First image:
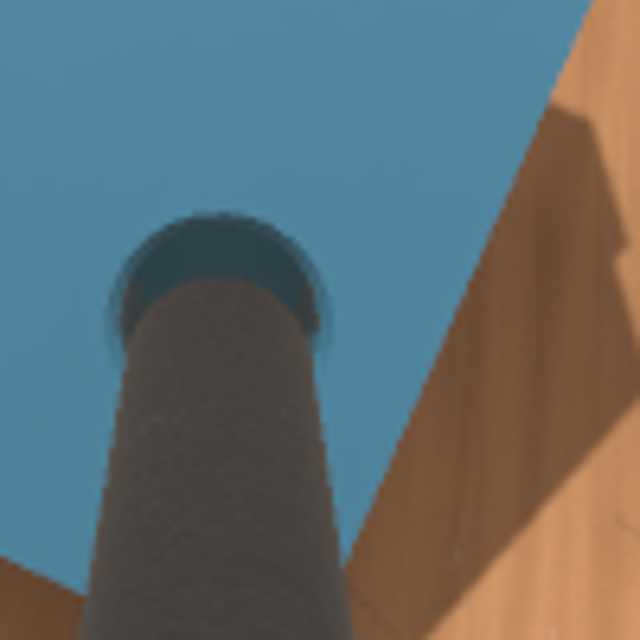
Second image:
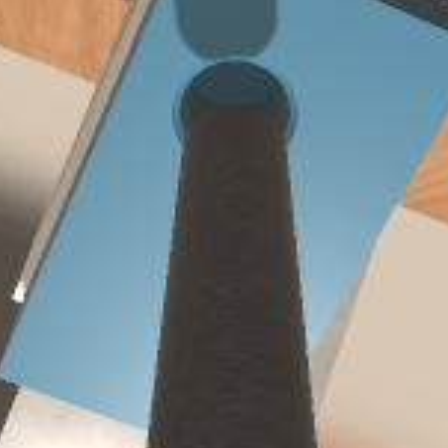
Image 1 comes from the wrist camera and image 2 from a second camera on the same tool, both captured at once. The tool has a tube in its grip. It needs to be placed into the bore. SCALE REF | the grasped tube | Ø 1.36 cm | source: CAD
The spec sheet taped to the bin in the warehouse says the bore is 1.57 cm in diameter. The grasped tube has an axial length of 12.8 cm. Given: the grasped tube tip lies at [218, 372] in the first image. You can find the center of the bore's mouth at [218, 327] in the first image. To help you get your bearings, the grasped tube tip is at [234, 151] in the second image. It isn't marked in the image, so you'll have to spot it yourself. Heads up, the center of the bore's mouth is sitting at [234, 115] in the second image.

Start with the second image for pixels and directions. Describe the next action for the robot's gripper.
It's lined up and straight, so push it straight in.
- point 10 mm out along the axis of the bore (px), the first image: [218, 365]
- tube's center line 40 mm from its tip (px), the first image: [216, 600]
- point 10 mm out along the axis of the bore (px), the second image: [234, 144]
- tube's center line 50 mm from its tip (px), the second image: [232, 393]
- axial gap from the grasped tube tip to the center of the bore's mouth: 12 mm
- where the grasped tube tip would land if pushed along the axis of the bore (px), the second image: [234, 116]
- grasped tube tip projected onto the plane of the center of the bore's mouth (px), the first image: [219, 325]
